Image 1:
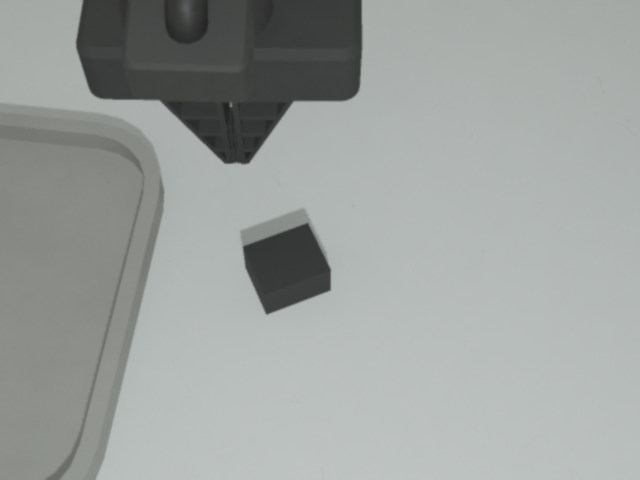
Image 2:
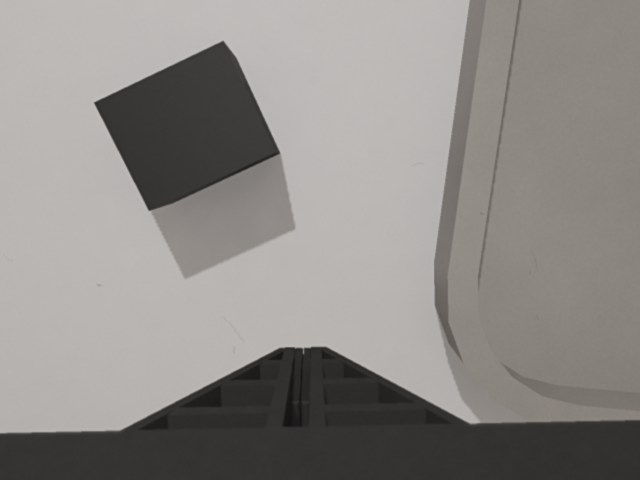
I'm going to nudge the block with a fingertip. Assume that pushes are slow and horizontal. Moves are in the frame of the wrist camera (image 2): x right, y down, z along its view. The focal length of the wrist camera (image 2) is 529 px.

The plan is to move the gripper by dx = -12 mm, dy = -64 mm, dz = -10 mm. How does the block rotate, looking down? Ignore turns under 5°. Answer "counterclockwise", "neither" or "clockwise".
counterclockwise

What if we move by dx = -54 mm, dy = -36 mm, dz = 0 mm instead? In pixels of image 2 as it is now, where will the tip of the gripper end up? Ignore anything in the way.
(88, 226)

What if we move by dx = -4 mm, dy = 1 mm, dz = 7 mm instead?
(287, 367)
